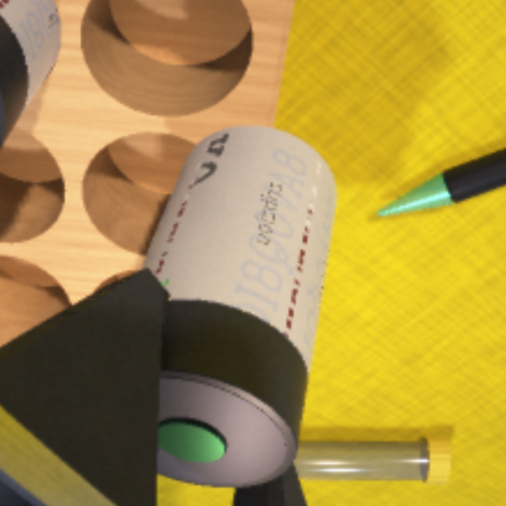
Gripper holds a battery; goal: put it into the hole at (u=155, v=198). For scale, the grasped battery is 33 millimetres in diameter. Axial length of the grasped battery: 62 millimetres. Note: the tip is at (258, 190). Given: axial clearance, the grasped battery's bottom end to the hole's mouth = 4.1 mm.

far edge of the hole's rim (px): (150, 256)
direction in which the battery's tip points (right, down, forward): [0.14, -0.77, 0.63]
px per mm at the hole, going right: 4.5
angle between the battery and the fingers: 9 deg
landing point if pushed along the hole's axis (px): (259, 179)
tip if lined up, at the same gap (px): (153, 209)

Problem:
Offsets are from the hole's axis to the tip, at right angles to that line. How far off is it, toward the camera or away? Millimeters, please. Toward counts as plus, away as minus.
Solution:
+9 mm

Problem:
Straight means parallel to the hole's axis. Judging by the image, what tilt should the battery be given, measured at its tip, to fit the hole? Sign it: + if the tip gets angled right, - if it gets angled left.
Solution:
-7°

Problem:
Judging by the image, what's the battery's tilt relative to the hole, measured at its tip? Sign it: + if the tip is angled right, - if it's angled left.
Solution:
7°

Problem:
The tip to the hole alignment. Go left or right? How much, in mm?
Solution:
22 mm left

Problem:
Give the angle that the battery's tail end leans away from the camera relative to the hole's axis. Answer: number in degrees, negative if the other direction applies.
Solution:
6

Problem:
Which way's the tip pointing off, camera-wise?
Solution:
Toward the camera.
